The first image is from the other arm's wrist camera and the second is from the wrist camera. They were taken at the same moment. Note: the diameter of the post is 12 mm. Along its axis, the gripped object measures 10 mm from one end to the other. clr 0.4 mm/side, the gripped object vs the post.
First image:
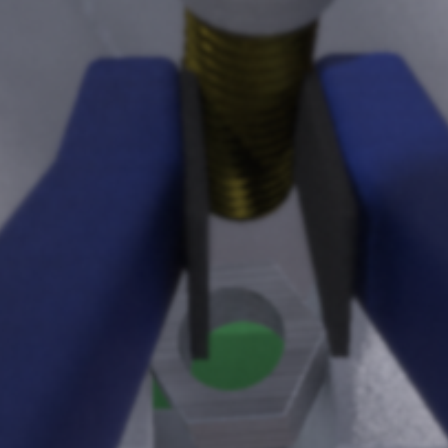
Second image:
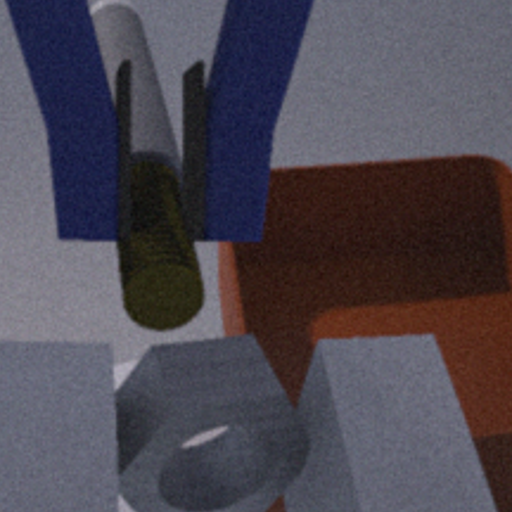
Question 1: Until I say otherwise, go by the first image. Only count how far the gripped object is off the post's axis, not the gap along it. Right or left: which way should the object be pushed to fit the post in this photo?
It should be pushed to the left.
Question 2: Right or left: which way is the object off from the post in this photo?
It's off to the right.
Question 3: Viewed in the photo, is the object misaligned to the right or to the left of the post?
Right
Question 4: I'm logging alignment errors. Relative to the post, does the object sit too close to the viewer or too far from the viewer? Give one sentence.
It sits too close to the viewer.
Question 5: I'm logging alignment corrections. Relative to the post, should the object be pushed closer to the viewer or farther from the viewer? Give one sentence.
It should be pushed farther from the viewer.
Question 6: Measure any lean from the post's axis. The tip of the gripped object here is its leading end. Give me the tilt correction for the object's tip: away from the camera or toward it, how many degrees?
Away from the camera, 2°
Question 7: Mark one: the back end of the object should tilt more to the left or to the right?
left
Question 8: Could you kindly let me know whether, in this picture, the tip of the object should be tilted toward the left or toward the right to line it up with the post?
The tip should be tilted toward the right.
